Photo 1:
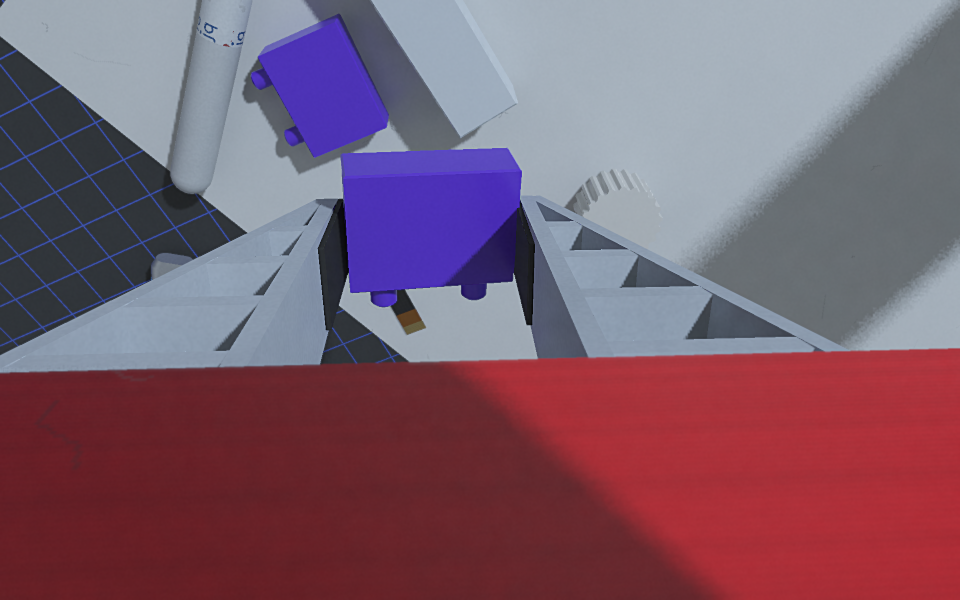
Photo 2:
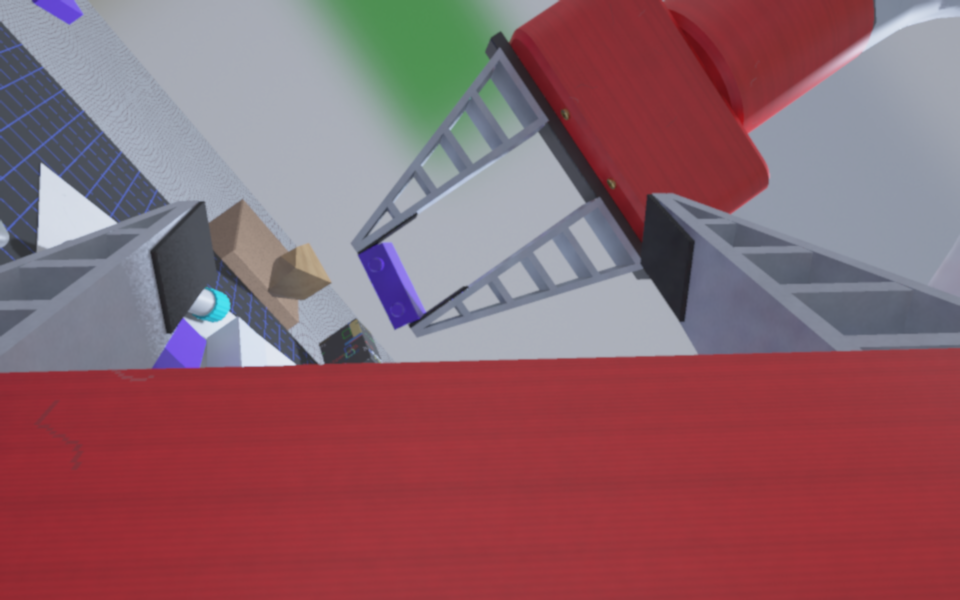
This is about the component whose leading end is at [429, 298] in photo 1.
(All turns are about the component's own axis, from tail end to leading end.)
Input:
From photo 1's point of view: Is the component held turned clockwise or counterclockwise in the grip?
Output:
counterclockwise

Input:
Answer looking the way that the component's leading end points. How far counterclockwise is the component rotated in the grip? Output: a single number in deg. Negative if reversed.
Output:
9
